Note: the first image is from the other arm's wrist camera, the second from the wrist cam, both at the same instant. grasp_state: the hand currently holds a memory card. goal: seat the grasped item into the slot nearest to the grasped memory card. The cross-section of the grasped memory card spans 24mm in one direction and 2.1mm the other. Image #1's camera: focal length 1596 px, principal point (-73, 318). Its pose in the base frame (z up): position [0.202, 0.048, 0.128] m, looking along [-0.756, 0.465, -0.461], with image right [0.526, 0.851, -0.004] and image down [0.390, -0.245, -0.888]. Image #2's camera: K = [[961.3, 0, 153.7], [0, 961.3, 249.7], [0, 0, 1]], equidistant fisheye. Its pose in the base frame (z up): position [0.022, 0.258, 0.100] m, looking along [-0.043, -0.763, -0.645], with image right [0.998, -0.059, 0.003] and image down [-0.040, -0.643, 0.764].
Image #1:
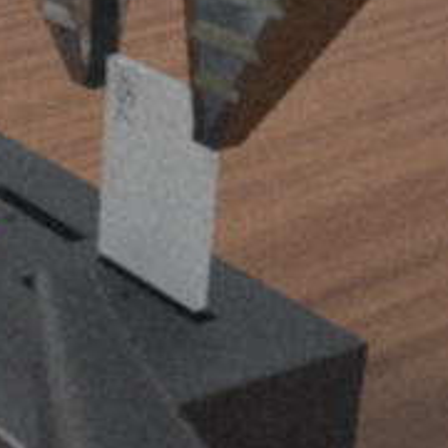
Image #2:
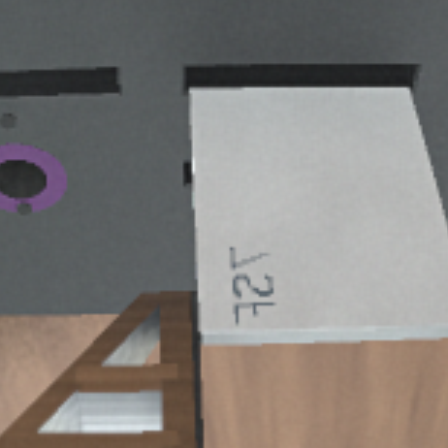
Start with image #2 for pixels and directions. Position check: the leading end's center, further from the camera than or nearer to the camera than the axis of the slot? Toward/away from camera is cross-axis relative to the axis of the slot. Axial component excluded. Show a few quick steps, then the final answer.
Image #2: leading end at (299, 93), slot at (301, 79)
Image #1: leading end at (149, 279), slot at (155, 286)
Let g be the gap along the axis, d the offset away from image #2's camera, and s the offset to the right in image #2
s ≈ -0.5 mm
In image #2 it looks 1.5 mm out along the axis: 0.65 g + 0.76 d = 1.5
In image #1 it looks 1.1 mm out along the axis: 0.9 g - 0.34 d - 0.28 s = 1.1
Solving: g = 1.4 mm, d = 0.8 mm
Answer: Further
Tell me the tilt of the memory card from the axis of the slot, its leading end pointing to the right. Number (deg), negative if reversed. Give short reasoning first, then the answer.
Leading end at (299, 93)
30 mm back along its center line: (335, 317)
If it were straight, that would be at (335, 317)
The difference has a component of 0.0 px to the left
At about 11.32 px/mm, that's 0.0 / 11.32 = 0.0 mm
Its tail end leans asin(0.0 / 30) = 0° that way
Answer: 0
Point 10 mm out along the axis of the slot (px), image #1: (159, 226)
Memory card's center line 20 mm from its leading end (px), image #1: (158, 155)
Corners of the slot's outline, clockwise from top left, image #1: (96, 258), (115, 253), (218, 317), (198, 323)
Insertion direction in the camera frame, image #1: [0.00, 0.89, 0.46]
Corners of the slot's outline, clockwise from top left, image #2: (184, 67), (417, 66), (412, 92), (184, 93)
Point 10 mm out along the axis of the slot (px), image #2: (312, 142)
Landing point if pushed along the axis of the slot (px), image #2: (298, 85)
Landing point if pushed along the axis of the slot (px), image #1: (149, 287)
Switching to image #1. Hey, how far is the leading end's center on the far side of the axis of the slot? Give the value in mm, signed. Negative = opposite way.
-0.3
